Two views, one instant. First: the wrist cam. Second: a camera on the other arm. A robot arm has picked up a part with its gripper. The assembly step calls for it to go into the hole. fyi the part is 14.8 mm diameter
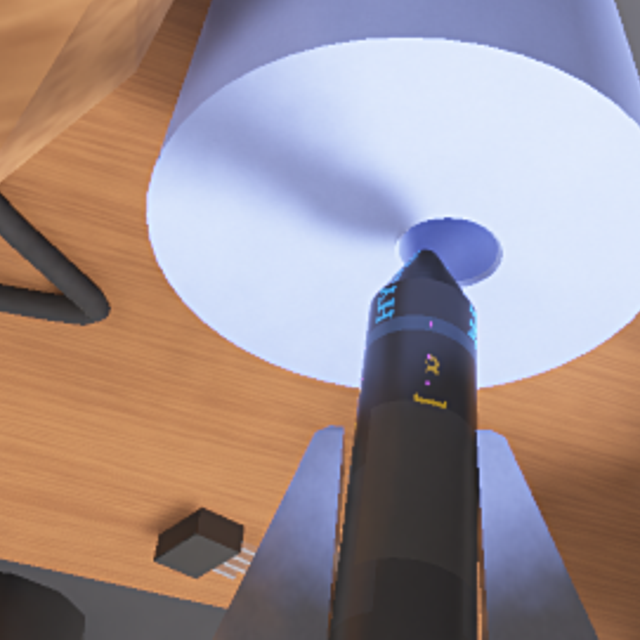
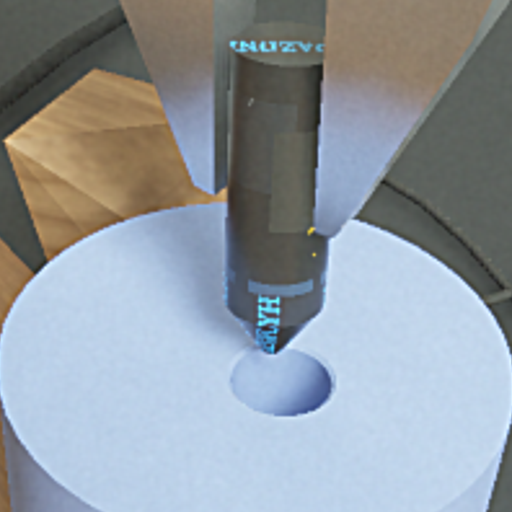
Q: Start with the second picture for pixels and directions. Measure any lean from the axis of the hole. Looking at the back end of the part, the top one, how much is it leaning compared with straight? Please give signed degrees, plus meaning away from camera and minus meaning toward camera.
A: +5°

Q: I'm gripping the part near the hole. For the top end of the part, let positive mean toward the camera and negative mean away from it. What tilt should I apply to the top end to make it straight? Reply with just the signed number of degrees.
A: 5

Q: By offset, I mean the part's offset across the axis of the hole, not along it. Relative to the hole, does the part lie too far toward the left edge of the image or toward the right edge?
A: It lies too far toward the left edge.

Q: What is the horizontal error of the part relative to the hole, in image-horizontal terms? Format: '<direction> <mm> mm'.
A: left 2 mm

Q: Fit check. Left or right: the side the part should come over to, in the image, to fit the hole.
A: Right

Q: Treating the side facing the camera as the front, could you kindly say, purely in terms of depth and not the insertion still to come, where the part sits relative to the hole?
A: Behind it
